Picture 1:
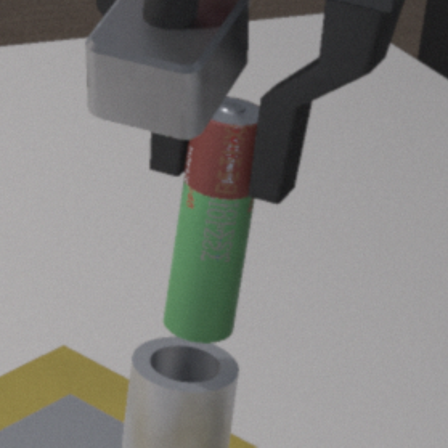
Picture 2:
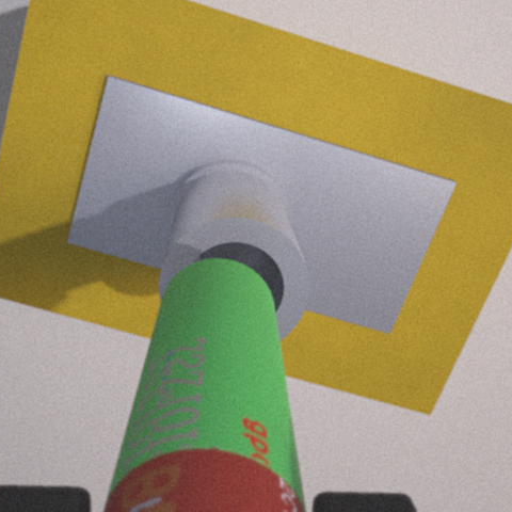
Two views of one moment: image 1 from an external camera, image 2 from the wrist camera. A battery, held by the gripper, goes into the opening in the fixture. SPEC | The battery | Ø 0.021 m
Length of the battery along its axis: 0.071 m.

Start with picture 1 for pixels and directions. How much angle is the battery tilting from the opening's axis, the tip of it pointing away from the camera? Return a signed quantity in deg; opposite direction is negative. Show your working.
If it were straight, the battery would be seen about 61° from end-on
It's seen about 61° from end-on
Its tail end leans 61 - 61 = 0°
So: 0
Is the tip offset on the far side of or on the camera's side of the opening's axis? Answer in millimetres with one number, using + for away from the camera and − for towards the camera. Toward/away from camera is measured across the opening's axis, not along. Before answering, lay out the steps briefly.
Picture 1: tip at [198, 325], opening at [185, 363]
Picture 2: tip at [217, 310], opening at [234, 289]
Let g be the gap along the axis, d the offset away from picture 1's camera, and s the offset to the right in picture 1
s ≈ 2.4 mm
In picture 1 it looks 11.6 mm out along the axis: 0.87 g + 0.5 d = 11.6
In picture 2 it looks 3.7 mm out along the axis: 0.44 g + 0.87 d + 0.22 s = 3.7
Solving: g = 15.8 mm, d = -4.4 mm
So: -4.4
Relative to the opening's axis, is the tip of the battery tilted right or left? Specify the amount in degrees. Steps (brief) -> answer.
Tip at [198, 325]
50 mm back along its center line: [221, 174]
If it were straight, that would be at [217, 172]
The difference has a component of 4.5 px right
At about 3.51 px/mm, that's 4.5 / 3.51 = 1.3 mm
Its tail end leans asin(1.3 / 50) = 1° that way, so its tip points left
So: left, 1 degree
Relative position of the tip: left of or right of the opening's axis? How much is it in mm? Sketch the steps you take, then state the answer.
Tip at [198, 325], opening at [185, 363]
Gap along the axis ≈ 15.8 mm
Pushed straight in, it lands at [192, 372]
Its miss has a component of 7.9 px right
Scale that way ≈ 3.35 px/mm
Offset = 7.9 / 3.35 = 2.4 mm
So: right, 2.4 mm
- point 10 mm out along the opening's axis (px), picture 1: [188, 334]
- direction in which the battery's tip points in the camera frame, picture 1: [-0.11, 0.92, 0.38]
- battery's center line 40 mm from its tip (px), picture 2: [207, 478]
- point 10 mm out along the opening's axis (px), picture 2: [235, 311]
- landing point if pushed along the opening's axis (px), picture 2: [217, 274]
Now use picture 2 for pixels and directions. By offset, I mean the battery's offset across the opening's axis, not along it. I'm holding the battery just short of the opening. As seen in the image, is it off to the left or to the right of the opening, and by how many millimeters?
To the left, 3.4 mm
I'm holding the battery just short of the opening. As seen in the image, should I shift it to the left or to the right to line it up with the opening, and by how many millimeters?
To the right, 3.4 mm
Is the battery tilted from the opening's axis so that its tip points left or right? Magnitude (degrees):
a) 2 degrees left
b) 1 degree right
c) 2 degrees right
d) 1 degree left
c
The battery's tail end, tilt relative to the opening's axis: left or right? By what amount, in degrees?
left, 2 degrees
